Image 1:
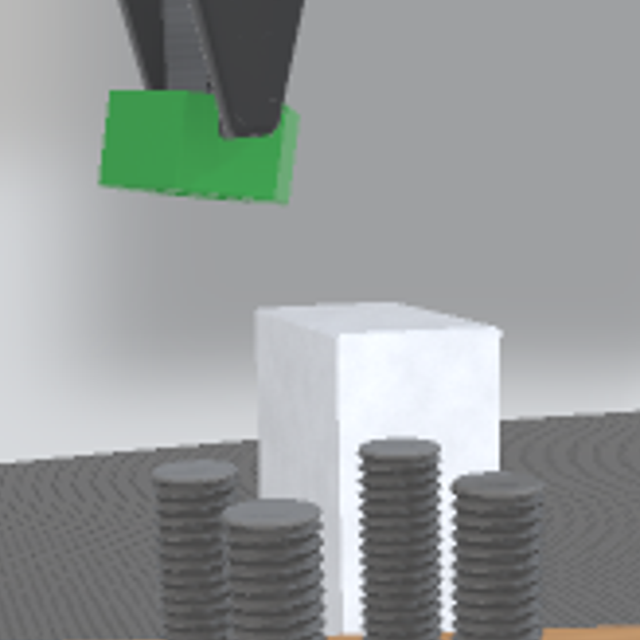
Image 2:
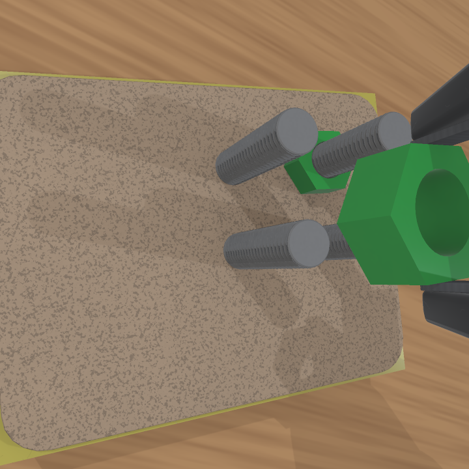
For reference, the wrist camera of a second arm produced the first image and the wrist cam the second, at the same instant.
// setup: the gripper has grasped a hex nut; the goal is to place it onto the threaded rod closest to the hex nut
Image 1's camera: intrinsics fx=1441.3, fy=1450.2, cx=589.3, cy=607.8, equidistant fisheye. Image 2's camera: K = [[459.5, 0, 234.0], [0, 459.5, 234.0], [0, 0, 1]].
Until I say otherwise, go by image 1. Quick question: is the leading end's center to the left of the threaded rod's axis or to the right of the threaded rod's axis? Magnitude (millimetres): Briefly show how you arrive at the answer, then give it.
Leading end at (195, 195), threaded rod at (271, 509)
Gap along the axis ≈ 35.3 mm
Pushed straight on, it lands at (204, 513)
Its miss has a component of 66.9 px to the left
Scale that way ≈ 8.77 px/mm
Offset = 66.9 / 8.77 = 7.6 mm
So: left, 7.6 mm
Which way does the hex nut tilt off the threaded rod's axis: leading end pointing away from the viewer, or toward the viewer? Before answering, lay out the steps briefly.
If it were straight, the hex nut would be seen about 89° from end-on
It's seen about 92° from end-on
Its rear end leans 92 - 89 = 3° away from the viewer, so its leading end points toward the viewer
So: toward
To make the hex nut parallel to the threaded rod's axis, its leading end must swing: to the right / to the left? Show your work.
Leading end at (195, 195)
10 mm back along its center line: (206, 104)
If it were straight, that would be at (195, 104)
The difference has a component of 11.8 px to the right
At about 9.17 px/mm, that's 11.8 / 9.17 = 1.3 mm
Its rear end leans asin(1.3 / 10) = 7° that way, so its leading end points to the left
So: right
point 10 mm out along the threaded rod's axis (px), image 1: (268, 421)
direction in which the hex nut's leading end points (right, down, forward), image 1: [-0.13, 0.97, 0.22]
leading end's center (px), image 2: (387, 220)
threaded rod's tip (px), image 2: (309, 243)
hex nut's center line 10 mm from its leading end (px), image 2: (443, 212)
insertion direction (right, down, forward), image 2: [-0.38, 0.08, 0.92]
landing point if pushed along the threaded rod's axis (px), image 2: (281, 236)
